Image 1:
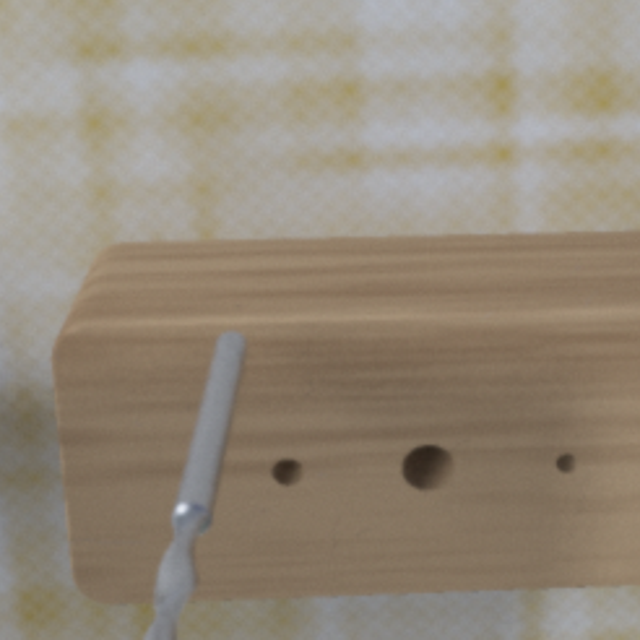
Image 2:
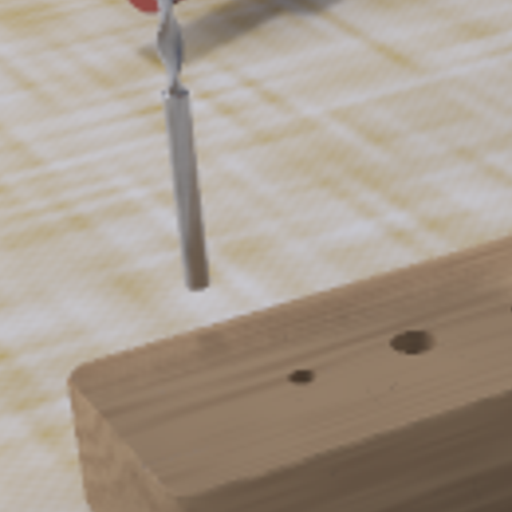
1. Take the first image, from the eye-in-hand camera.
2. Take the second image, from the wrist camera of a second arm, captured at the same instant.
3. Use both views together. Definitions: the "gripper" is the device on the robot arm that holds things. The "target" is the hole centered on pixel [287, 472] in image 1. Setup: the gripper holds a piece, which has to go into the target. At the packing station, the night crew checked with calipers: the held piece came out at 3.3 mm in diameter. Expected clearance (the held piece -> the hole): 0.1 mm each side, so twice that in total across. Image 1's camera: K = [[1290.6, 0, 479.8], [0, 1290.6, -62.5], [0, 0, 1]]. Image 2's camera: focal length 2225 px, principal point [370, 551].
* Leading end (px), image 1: [232, 344]
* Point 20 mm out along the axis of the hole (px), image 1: [269, 613]
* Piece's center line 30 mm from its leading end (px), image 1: [182, 560]
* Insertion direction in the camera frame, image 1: [-0.05, -0.26, 0.96]
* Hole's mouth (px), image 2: [302, 377]
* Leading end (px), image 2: [197, 286]
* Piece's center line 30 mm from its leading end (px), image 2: [171, 57]
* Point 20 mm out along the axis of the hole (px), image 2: [289, 225]
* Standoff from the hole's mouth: 5 mm
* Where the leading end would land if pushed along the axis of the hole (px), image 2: [202, 323]
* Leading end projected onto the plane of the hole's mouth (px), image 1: [238, 316]

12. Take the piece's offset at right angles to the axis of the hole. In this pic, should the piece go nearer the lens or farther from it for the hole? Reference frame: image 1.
Farther

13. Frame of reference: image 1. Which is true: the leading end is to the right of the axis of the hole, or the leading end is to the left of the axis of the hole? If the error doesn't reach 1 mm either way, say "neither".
Left

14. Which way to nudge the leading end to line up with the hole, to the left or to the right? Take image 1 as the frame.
Right

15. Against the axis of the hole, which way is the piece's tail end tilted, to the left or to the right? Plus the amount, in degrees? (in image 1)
0°

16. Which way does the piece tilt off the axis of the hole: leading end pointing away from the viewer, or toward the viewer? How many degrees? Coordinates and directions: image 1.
0°
